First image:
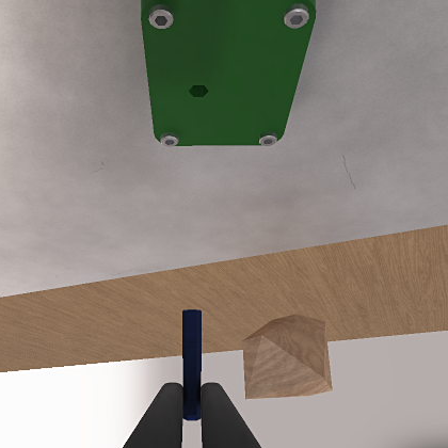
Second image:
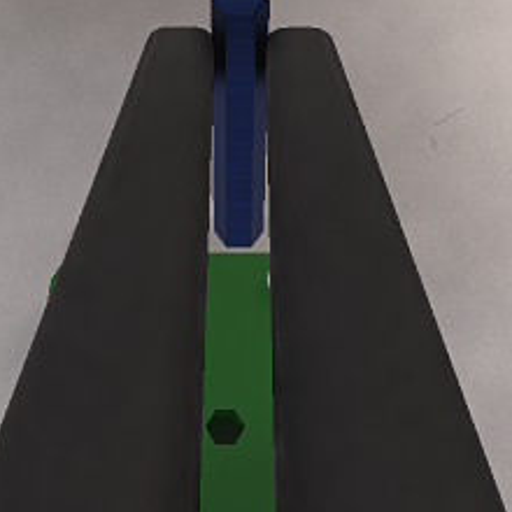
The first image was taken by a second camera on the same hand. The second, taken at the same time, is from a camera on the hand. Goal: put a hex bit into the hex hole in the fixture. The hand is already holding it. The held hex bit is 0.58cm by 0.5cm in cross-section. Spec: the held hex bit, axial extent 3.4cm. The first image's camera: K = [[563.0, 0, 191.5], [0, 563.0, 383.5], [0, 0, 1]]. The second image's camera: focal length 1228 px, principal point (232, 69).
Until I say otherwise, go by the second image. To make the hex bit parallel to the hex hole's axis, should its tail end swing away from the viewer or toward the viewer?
Toward
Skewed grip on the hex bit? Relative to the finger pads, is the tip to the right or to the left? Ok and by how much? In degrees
0.0 deg
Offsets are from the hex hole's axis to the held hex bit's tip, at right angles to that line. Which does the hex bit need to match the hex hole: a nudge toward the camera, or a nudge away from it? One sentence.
It needs a nudge toward the camera.
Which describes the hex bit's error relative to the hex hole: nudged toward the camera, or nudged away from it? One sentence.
It's nudged away from the camera.
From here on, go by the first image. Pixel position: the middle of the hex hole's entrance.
(198, 91)
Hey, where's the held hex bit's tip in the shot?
(192, 309)
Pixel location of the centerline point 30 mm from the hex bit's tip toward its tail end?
(192, 406)
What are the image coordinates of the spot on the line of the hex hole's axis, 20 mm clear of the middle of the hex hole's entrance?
(199, 149)
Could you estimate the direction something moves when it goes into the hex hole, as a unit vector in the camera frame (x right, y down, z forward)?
[-0.01, -0.99, 0.15]
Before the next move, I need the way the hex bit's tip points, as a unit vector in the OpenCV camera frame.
[0.00, -0.99, -0.16]
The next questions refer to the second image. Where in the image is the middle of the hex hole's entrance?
(225, 426)
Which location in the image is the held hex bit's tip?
(238, 232)
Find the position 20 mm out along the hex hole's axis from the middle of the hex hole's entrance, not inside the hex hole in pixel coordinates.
(223, 389)
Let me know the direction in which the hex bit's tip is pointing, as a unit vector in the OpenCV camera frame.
[0.00, 0.76, 0.65]
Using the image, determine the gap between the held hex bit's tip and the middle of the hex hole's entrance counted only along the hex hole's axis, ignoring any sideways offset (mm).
70.8 mm
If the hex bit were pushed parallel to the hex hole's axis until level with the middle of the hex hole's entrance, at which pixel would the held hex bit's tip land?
(240, 409)
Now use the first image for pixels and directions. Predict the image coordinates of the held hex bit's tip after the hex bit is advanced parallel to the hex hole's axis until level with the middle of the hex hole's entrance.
(190, 96)
